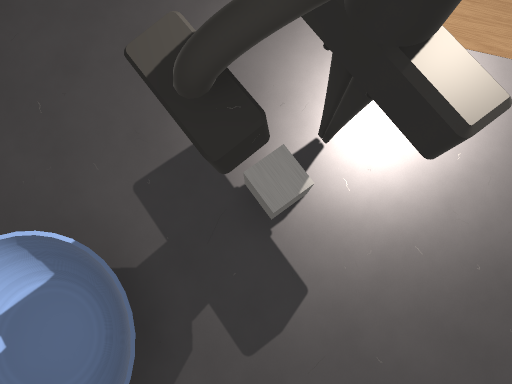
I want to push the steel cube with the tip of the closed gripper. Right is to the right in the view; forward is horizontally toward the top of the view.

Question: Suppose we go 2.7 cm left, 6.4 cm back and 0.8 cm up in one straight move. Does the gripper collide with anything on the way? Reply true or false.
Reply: true
